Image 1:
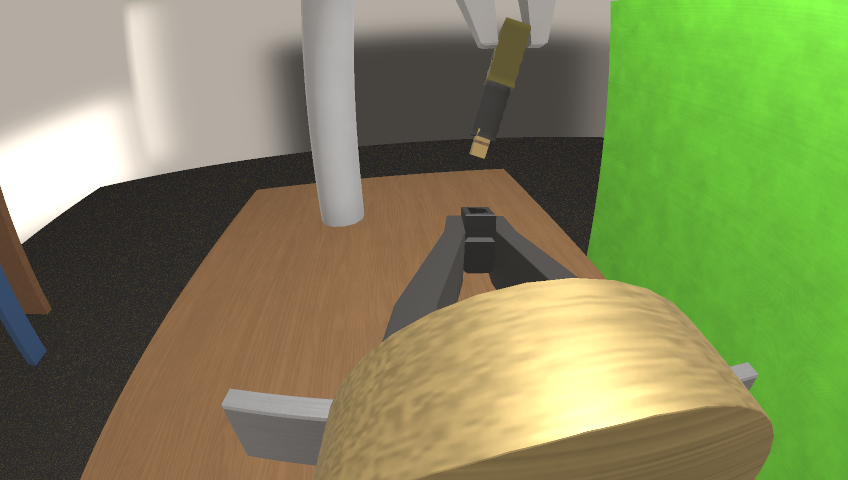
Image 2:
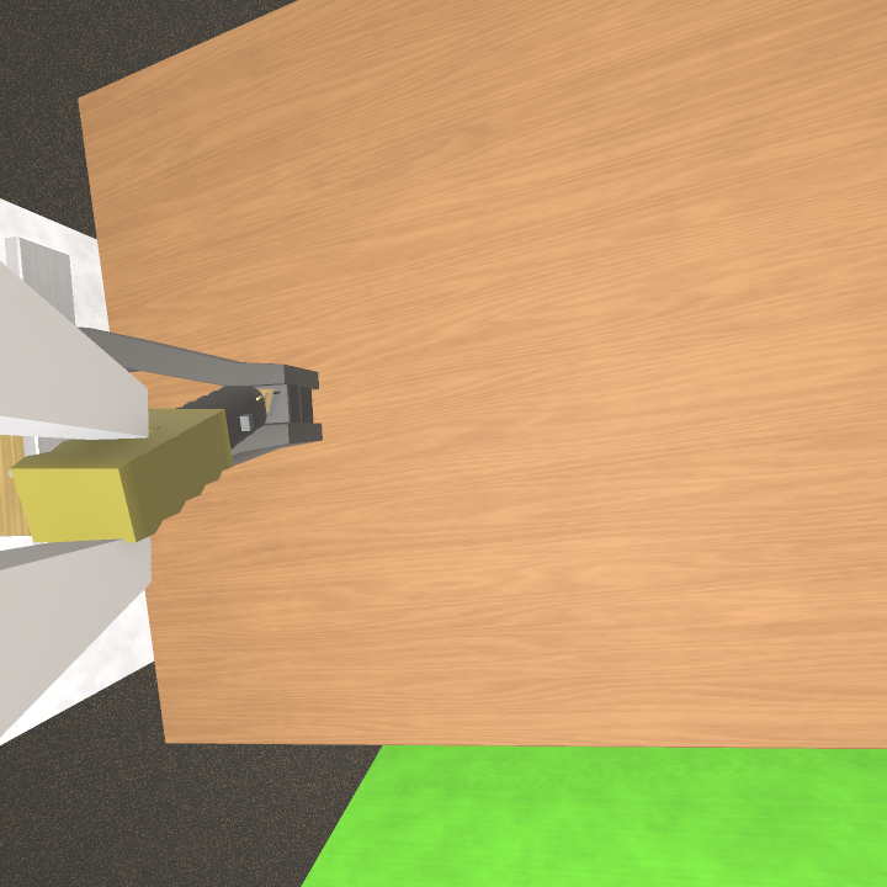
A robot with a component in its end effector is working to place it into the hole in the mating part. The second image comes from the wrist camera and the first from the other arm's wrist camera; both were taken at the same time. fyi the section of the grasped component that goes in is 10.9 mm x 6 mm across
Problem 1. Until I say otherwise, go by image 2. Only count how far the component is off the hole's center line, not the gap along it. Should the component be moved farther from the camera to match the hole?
Yes

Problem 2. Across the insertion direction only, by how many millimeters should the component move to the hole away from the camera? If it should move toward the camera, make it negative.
+7 mm

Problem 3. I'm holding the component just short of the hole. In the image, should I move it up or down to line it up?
down

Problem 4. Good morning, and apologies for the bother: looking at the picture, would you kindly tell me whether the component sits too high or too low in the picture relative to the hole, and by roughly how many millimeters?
Too high, by 1 mm

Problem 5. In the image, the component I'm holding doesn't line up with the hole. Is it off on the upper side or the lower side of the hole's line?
upper

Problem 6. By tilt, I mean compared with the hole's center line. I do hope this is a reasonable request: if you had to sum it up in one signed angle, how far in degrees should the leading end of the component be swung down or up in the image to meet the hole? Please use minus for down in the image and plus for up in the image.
-16°

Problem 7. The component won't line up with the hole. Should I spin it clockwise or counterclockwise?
Spin it 4° counterclockwise.

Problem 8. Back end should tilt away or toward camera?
away

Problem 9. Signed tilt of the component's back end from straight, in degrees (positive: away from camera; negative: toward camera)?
-3°
